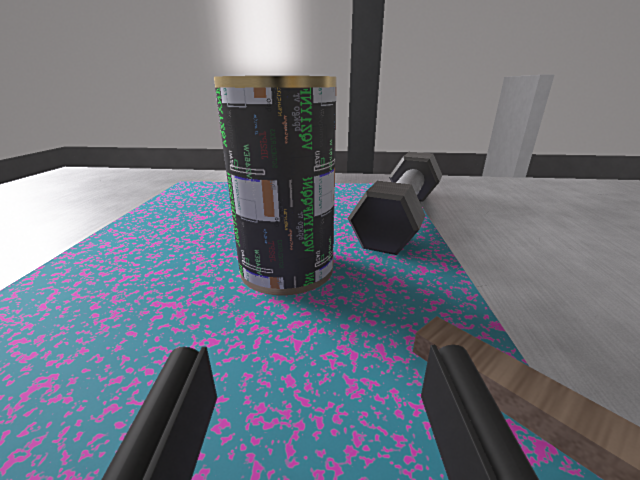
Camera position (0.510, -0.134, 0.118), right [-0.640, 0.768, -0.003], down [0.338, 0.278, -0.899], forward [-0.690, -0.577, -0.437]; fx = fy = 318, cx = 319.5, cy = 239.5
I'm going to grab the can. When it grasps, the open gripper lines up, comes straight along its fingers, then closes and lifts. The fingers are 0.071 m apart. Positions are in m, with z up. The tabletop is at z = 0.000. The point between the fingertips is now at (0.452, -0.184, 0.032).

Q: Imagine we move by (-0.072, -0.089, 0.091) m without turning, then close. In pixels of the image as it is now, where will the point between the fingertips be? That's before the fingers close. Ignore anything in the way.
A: (276, 75)

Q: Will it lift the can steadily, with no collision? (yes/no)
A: yes

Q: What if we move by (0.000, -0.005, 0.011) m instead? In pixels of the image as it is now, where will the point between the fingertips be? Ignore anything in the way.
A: (307, 339)

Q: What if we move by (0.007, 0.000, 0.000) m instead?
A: (305, 384)

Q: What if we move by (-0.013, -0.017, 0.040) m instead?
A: (305, 236)
